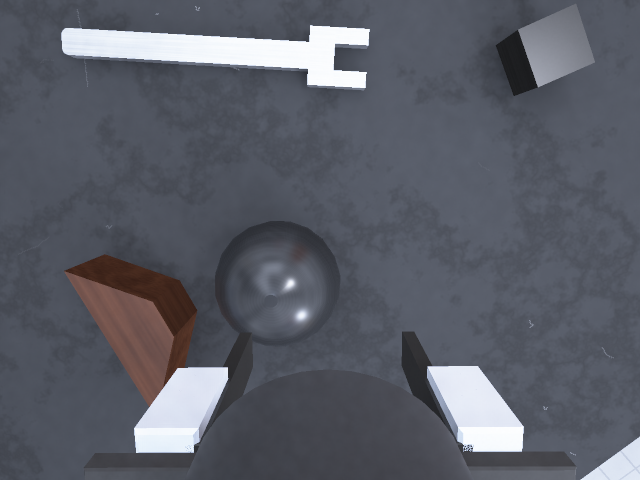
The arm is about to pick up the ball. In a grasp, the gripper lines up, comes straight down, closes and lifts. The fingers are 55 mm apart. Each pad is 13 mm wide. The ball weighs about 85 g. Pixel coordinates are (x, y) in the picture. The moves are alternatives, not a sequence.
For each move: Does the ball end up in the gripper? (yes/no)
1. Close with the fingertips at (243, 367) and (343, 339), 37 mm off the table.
no
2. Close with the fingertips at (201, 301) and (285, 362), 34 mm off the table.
no
